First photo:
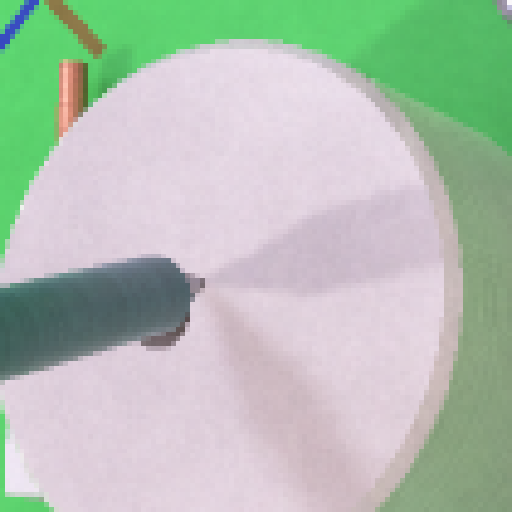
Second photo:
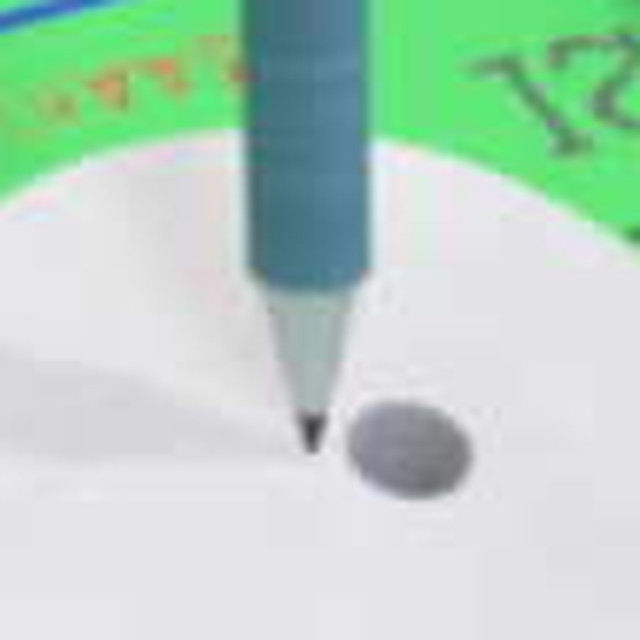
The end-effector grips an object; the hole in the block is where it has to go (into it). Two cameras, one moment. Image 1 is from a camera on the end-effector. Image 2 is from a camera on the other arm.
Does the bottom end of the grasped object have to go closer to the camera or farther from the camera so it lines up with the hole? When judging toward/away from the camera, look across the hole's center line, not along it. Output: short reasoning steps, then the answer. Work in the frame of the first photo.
The first photo: leading end at (201, 282), hole at (159, 311)
The second photo: leading end at (312, 452), hole at (408, 449)
Let g be the gap along the axis, d the offset away from the first photo's camera, and s the offset downward in the first photo
s ≈ -5.4 mm
In the first photo it looks -4.3 mm out along the axis: 0.6 g + 0.8 d + 0.01 s = -4.3
In the second photo it looks -1.9 mm out along the axis: 0.69 g - 0.27 d + 0.68 s = -1.9
Solving: g = 0.4 mm, d = -5.6 mm
Answer: farther

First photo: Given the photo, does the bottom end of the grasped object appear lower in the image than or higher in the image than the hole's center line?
higher

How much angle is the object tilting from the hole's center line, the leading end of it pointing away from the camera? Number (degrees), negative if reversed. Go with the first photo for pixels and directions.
17

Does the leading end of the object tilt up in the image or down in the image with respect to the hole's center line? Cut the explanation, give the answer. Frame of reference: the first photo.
up
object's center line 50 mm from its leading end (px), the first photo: (31, 325)
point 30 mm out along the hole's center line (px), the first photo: (15, 269)
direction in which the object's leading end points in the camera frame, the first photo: [0.55, 0.00, 0.83]
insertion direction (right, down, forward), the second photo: [-0.05, 0.80, 0.60]
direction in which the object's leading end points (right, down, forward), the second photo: [0.06, 0.95, 0.30]
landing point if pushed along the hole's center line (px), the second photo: (311, 455)
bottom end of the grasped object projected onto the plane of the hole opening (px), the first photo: (202, 282)
